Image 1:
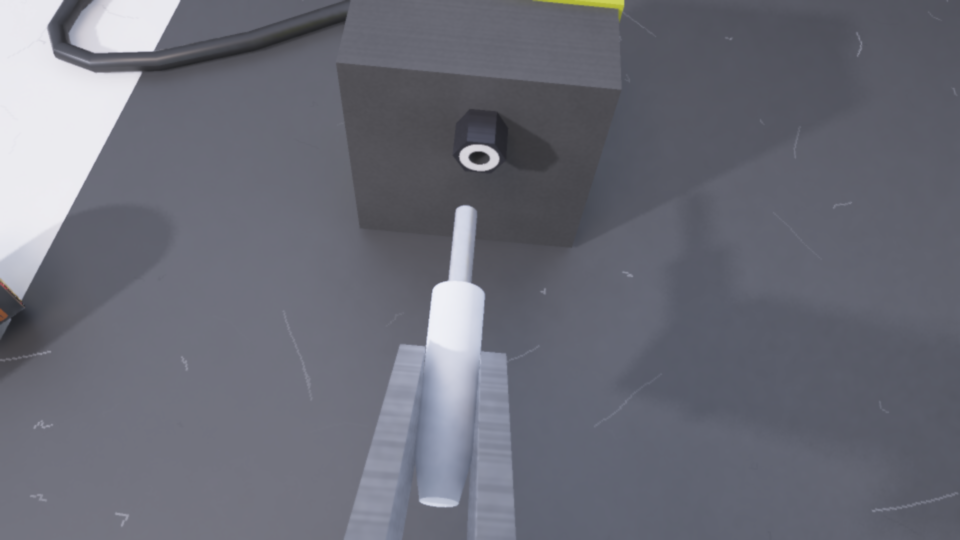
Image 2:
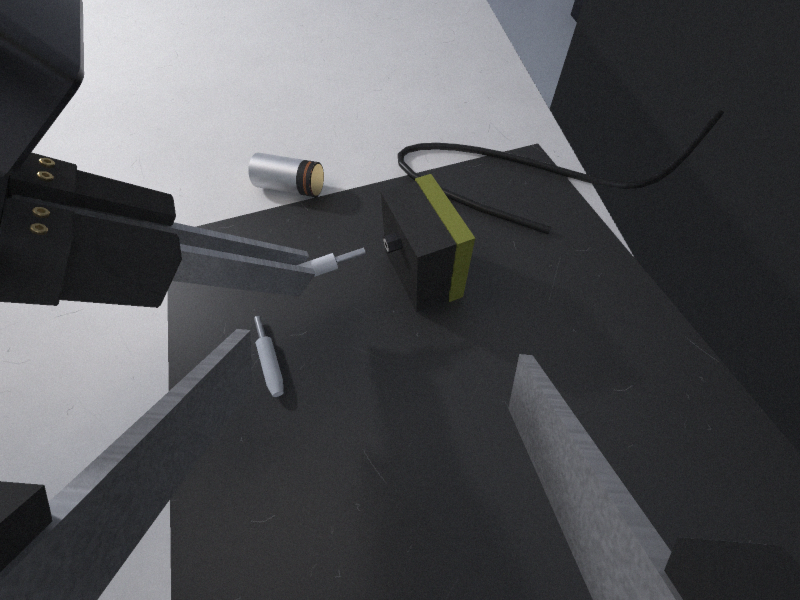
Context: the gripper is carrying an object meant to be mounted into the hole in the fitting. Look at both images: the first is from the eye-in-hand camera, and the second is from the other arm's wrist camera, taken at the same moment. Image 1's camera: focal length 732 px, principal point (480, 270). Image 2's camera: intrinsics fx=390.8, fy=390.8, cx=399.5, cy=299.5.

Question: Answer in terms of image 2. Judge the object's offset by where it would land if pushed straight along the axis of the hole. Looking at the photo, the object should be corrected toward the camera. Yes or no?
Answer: Yes

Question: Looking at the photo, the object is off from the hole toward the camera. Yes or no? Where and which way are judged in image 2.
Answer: No

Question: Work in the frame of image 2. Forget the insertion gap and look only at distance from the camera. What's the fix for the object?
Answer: Move it toward the camera.
